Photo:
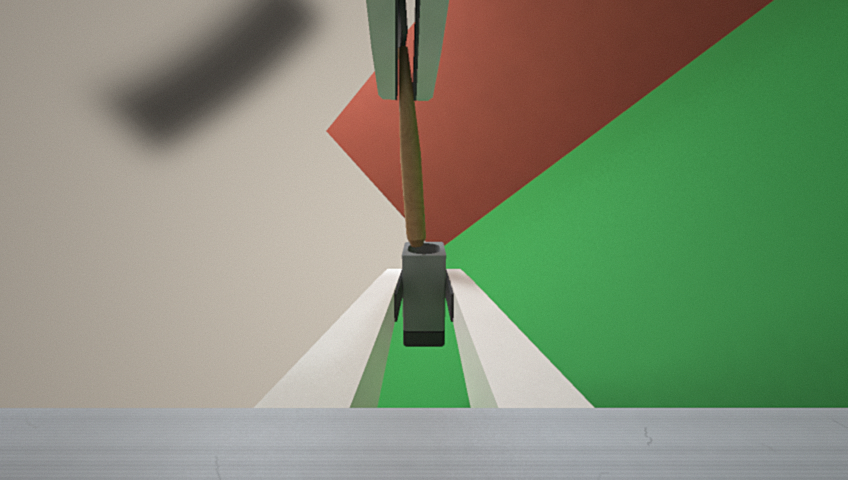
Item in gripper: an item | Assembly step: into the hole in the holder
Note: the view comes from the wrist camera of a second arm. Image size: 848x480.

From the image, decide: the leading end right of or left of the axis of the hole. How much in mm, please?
left, 3.5 mm

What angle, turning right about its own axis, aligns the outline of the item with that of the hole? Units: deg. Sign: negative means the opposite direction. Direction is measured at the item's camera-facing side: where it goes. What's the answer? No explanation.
-6

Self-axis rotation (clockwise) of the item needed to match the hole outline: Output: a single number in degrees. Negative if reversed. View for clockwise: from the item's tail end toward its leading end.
6

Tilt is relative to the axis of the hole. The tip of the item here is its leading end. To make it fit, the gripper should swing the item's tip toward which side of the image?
Left

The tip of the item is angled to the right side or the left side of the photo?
It is angled to the right side.

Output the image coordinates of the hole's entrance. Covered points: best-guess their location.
x=424, y=248

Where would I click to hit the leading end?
x=416, y=244

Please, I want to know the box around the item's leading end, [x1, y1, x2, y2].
[410, 242, 422, 247]

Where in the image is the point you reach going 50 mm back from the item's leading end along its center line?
x=408, y=133

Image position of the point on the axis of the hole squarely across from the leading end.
x=424, y=244

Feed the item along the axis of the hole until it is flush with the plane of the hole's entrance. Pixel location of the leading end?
x=416, y=248
